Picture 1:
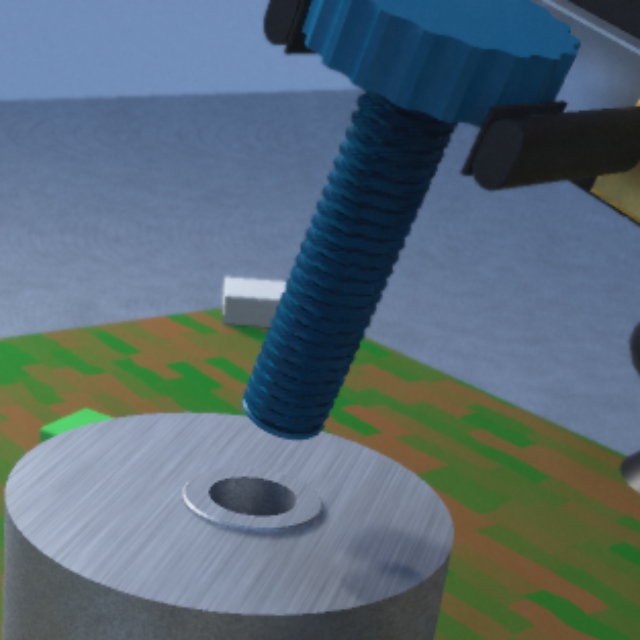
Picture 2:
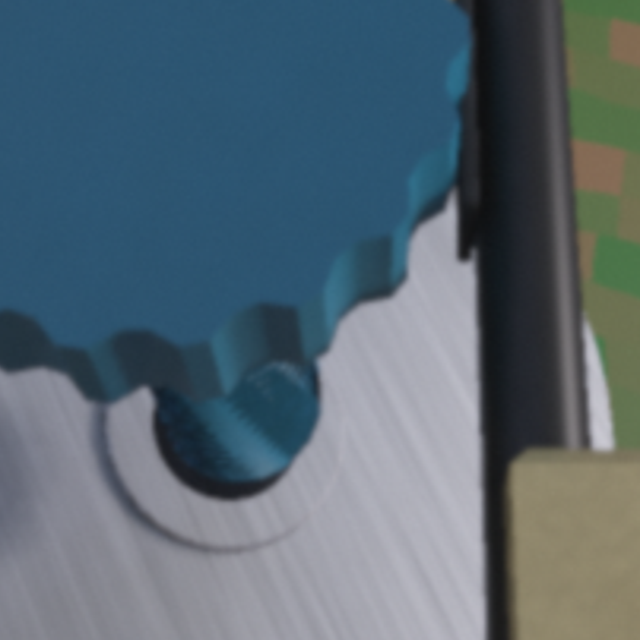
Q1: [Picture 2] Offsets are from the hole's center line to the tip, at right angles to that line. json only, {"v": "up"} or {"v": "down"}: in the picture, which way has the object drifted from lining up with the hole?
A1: {"v": "down"}
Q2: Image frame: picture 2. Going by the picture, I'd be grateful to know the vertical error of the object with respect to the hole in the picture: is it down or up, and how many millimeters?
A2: Down, 2.8 mm
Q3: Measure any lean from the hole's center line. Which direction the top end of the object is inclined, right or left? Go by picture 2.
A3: It is inclined to the left.
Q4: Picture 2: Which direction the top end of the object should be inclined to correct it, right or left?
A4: It should be inclined to the right.
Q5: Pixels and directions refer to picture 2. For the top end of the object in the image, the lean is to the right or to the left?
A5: left
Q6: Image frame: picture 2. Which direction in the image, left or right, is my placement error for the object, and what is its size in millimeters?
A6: Left, 2.2 mm
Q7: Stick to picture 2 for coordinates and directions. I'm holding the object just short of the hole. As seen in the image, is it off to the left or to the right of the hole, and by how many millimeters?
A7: To the left, 2.2 mm
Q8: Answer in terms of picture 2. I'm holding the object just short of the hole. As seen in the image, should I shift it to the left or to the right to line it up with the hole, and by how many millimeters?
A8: To the right, 2.2 mm
